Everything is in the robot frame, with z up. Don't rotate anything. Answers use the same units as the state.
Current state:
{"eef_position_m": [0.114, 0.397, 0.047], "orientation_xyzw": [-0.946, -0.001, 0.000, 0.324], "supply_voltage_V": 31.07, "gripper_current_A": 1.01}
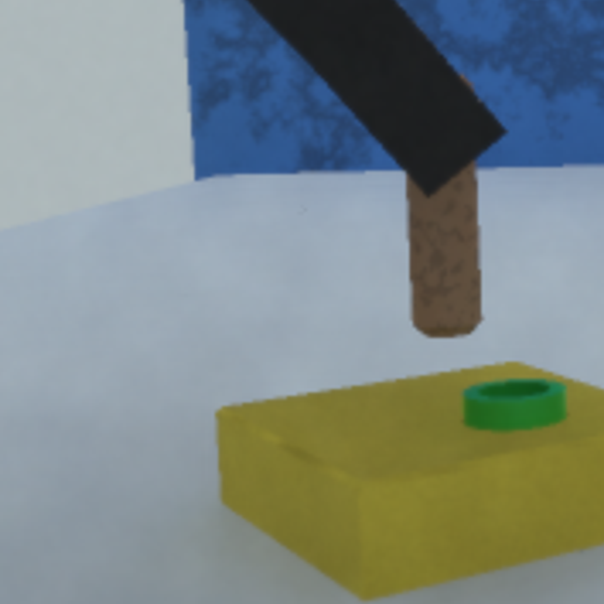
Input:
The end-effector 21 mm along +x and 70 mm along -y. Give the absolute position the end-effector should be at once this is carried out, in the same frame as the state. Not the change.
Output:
[0.135, 0.327, 0.047]
